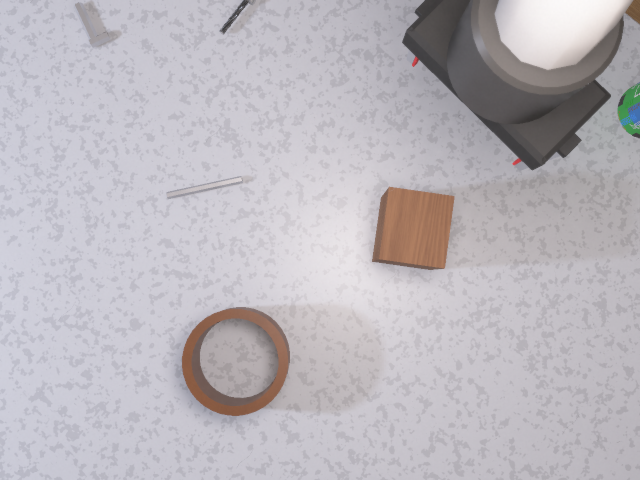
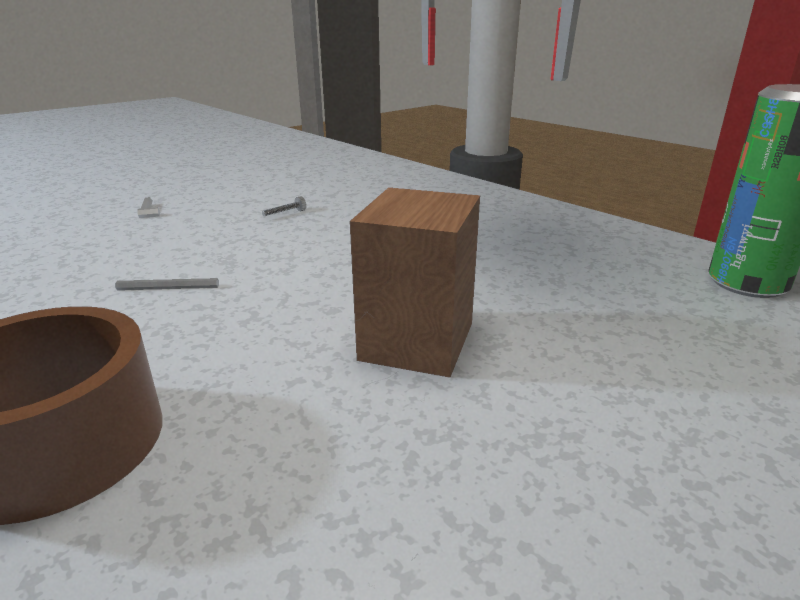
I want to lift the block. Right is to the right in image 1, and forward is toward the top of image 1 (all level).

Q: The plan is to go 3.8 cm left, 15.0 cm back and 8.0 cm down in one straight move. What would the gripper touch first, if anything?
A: Nothing
